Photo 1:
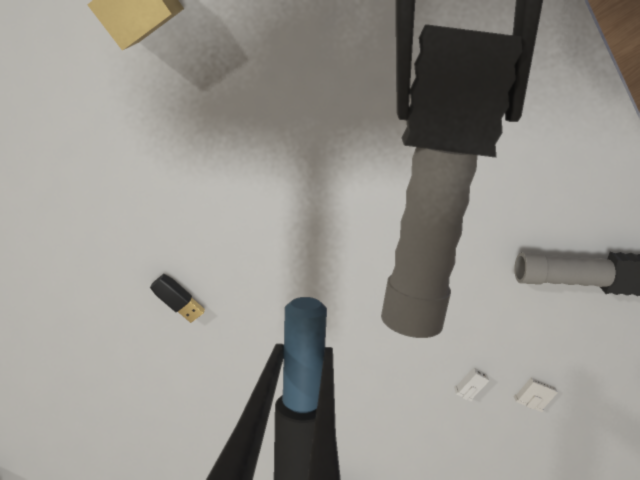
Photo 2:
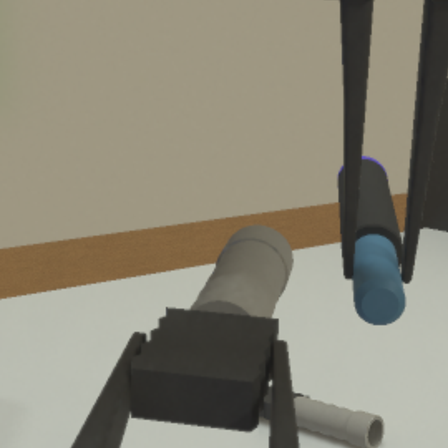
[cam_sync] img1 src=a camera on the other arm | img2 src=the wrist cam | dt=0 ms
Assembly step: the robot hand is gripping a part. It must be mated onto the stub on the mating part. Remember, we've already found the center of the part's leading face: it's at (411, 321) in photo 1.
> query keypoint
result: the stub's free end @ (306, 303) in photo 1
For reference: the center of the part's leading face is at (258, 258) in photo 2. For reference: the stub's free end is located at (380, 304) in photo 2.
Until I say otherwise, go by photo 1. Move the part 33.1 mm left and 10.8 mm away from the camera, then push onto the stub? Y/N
No. Tilt the part's back end 5 deg left and 3 deg away from the camera, pivoting on its leading end. Then make that move, and push it straight on.
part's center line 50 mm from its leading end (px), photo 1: (444, 159)
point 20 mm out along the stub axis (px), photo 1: (308, 244)
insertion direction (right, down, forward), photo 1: [-0.04, 0.95, 0.31]
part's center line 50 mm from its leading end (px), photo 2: (223, 330)
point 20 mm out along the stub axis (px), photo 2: (385, 338)
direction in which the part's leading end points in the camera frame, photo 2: [0.17, -0.21, 0.96]
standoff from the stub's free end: 1.5 mm
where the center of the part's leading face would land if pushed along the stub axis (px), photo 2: (258, 256)
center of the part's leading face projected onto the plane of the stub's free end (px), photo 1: (411, 326)
